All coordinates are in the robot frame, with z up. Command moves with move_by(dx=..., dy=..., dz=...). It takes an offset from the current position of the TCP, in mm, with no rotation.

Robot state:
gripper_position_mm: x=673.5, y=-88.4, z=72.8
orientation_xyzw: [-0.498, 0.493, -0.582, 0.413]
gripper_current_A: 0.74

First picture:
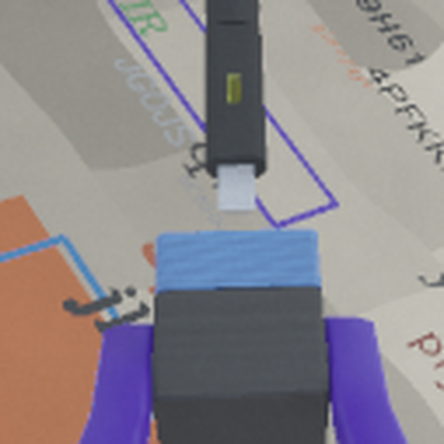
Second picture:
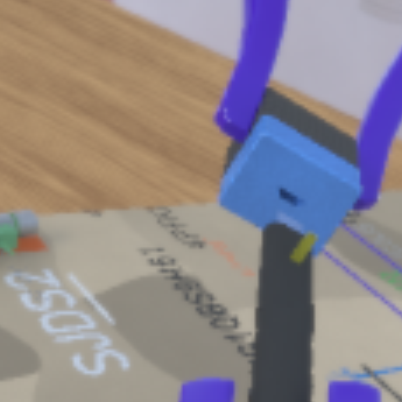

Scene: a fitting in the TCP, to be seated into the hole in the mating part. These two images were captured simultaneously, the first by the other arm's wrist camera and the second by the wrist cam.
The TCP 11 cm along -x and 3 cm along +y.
move_by(dx=-110.0, dy=30.0, dz=0.0)
